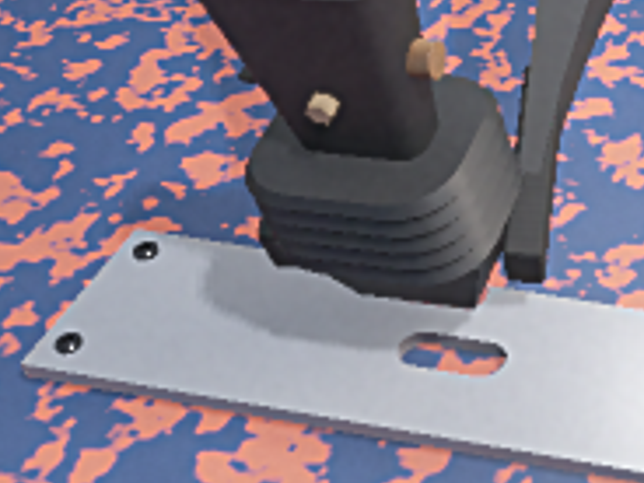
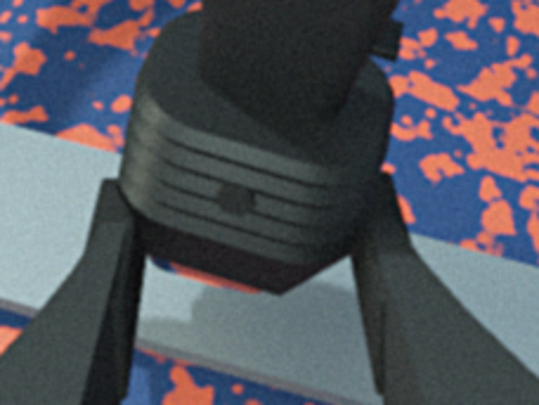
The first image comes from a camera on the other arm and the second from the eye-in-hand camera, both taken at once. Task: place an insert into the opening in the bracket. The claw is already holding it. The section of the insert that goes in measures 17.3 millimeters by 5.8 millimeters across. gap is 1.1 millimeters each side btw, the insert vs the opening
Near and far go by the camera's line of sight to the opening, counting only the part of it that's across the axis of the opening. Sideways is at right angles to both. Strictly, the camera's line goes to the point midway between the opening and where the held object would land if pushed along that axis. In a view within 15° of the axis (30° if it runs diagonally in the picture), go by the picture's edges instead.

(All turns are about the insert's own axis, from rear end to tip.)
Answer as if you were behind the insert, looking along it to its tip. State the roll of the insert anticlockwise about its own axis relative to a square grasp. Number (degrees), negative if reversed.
-13
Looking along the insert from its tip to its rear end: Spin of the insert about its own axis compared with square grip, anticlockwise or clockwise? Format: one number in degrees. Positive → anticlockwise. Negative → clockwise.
13
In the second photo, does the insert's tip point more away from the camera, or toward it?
Away
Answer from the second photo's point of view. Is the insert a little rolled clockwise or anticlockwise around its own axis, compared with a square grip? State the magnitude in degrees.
Clockwise, 13 deg
